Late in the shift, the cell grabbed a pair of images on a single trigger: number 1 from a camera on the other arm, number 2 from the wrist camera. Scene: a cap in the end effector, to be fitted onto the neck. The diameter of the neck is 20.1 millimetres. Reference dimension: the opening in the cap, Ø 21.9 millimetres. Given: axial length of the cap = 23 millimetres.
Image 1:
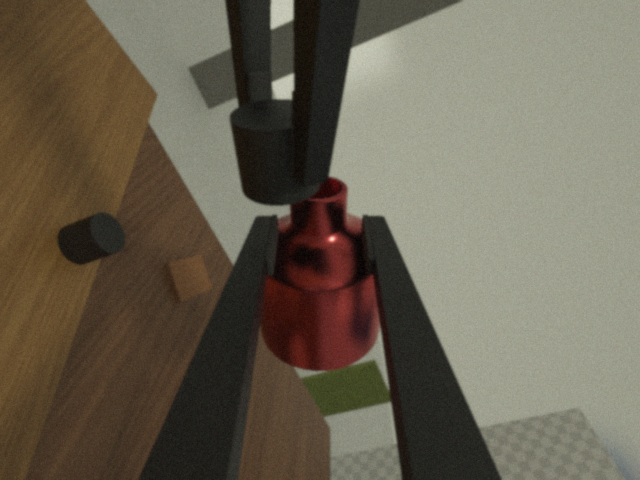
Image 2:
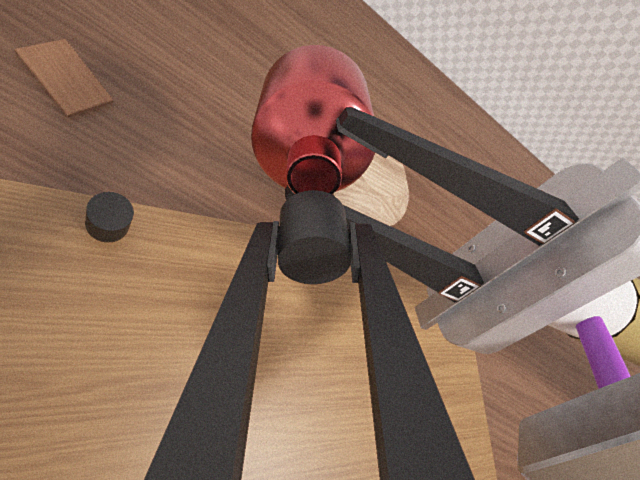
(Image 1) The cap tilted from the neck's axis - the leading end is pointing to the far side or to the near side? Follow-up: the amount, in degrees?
Far side, 3 degrees
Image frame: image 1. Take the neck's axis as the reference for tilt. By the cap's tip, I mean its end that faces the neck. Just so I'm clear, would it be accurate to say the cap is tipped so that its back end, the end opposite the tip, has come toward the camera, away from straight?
Yes
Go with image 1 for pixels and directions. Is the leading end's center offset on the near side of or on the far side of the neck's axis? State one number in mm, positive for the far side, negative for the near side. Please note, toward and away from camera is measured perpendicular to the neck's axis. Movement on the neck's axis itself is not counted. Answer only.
-6.3
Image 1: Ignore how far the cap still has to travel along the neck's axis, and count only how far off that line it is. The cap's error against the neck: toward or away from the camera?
Toward
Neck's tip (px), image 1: (318, 187)
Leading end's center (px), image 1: (281, 185)
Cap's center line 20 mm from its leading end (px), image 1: (274, 123)
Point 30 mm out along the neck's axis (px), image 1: (316, 94)
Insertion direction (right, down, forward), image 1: [0.01, 0.82, 0.57]
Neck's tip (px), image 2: (313, 178)
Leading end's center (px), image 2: (312, 215)
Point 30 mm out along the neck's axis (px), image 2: (313, 235)
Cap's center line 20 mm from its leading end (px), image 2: (314, 255)
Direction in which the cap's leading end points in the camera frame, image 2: [-0.04, -0.72, 0.69]
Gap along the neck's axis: 4.4 mm
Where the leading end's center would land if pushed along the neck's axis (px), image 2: (312, 208)
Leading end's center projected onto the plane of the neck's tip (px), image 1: (282, 197)
